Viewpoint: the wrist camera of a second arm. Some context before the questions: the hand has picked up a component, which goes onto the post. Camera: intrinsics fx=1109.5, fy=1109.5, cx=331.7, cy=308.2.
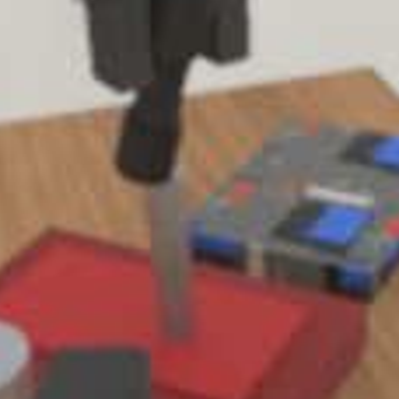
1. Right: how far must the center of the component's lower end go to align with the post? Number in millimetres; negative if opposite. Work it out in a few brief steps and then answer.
Leading end at (143, 169), post at (162, 173)
Gap along the axis ≈ 2.6 mm
Pushed straight on, it lands at (144, 179)
Its miss has a component of 19.1 px left
Scale that way ≈ 4.46 px/mm
Offset = 19.1 / 4.46 = 4.3 mm
=> +4.3
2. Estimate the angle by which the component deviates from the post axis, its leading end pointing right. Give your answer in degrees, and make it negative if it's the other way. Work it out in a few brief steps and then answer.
Leading end at (143, 169)
30 mm back along its center line: (169, 49)
If it were straight, that would be at (128, 41)
The difference has a component of 39.0 px right
At about 4.85 px/mm, that's 39.0 / 4.85 = 8.0 mm
Its top leans asin(8.0 / 30) = 15° that way, so its leading end points left
=> -15
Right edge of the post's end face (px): (183, 171)
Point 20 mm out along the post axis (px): (154, 91)
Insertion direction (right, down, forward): [0.00, 0.81, 0.58]
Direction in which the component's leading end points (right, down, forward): [-0.28, 0.76, 0.59]
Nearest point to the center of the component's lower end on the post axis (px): (161, 163)
